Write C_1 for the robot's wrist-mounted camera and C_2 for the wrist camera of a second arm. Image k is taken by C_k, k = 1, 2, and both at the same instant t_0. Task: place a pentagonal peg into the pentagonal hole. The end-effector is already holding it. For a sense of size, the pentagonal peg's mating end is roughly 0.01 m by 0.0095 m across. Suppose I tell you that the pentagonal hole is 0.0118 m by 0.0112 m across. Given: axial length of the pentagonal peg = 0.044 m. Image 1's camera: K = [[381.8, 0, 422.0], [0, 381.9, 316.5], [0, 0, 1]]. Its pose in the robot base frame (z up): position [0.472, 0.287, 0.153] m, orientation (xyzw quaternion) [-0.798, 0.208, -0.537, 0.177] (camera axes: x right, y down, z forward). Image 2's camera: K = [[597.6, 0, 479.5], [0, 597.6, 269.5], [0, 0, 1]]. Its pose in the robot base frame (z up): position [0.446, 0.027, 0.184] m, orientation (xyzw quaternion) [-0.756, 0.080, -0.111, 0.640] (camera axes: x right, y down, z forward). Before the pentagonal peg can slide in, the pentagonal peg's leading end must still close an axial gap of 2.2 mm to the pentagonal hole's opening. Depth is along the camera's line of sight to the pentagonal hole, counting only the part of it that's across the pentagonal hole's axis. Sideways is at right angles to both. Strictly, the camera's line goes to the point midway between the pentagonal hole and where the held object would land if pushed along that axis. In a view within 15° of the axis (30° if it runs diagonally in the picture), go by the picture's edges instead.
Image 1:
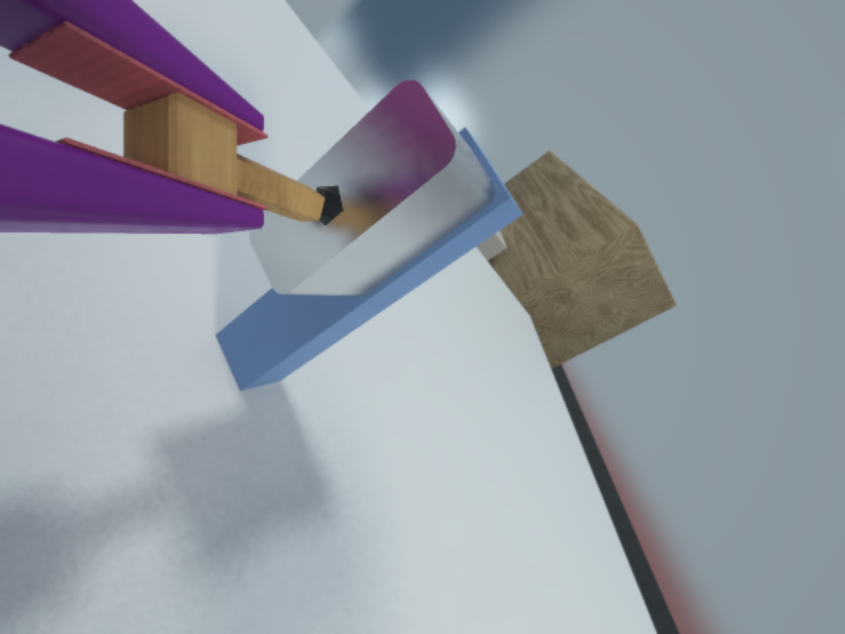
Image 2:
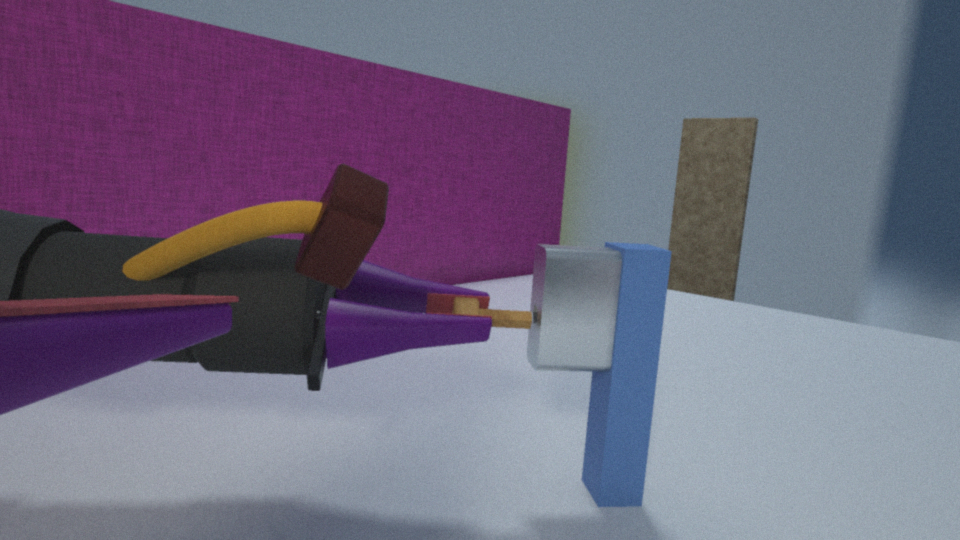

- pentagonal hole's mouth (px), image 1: (326, 204)
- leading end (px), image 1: (310, 206)
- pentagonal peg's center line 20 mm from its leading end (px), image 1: (253, 183)
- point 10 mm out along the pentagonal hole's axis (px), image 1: (302, 195)
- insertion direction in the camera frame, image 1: [0.40, -0.04, 0.92]
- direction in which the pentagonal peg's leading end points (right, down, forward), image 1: [0.40, 0.00, 0.92]
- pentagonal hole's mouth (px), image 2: (535, 314)
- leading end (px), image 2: (530, 319)
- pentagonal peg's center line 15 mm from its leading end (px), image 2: (504, 318)
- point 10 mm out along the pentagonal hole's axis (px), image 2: (517, 313)
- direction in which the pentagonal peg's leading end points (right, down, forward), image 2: [0.99, 0.06, 0.12]
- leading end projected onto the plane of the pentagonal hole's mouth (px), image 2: (534, 319)
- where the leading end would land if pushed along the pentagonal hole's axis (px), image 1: (315, 207)
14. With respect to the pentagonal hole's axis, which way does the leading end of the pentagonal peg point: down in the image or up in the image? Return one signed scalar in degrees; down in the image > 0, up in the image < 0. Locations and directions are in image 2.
1
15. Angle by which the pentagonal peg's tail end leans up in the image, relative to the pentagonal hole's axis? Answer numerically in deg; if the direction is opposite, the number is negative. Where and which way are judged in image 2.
1
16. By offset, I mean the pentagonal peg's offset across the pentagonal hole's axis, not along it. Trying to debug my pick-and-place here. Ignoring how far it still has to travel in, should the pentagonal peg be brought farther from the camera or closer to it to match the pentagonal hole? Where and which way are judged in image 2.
Closer
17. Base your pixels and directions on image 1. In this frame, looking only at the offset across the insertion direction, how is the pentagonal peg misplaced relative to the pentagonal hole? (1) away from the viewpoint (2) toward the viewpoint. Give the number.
1
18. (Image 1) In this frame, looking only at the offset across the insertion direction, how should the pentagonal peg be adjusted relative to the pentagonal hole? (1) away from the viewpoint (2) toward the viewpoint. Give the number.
2
